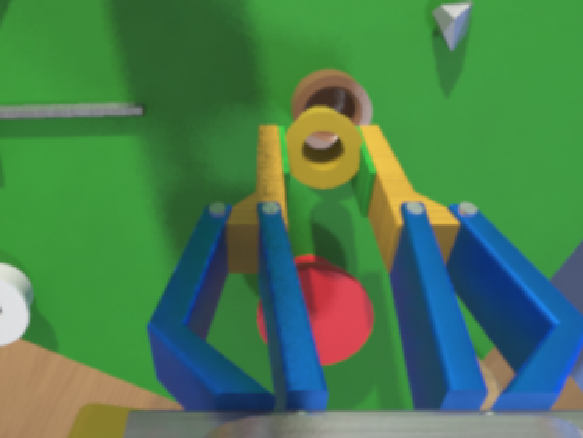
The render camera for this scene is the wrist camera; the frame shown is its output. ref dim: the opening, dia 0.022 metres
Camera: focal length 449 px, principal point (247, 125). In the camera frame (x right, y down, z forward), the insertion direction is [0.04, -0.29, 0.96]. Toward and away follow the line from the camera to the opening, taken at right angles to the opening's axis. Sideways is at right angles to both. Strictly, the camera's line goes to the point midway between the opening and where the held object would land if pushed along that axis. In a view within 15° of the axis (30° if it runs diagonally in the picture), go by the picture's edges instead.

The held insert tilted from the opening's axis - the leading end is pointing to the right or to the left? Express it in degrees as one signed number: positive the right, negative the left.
3
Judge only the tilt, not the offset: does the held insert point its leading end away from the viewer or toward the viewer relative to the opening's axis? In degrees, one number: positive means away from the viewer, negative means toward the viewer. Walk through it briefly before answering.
If it were straight, the held insert would be seen about 19° from end-on
It's seen about 14° from end-on
Its back end leans 19 - 14 = 5° toward the viewer, so its leading end points away from the viewer
=> 5
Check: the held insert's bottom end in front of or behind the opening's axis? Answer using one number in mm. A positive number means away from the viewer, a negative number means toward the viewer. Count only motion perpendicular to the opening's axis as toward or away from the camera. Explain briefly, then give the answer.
Leading end at (320, 131), opening at (332, 114)
Gap along the axis ≈ 12.1 mm
Pushed straight in, it lands at (316, 122)
Its miss has a component of 1.6 px away from the viewer
Scale that way ≈ 2.14 px/mm
Offset = 1.6 / 2.14 = 0.7 mm
=> 0.7
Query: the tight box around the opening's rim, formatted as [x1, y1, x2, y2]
[307, 90, 357, 137]
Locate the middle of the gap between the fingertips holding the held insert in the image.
(316, 147)
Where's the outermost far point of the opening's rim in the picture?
(341, 135)
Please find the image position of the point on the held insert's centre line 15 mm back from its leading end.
(321, 140)
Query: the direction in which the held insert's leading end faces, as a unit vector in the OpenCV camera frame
[0.12, -0.23, 0.97]
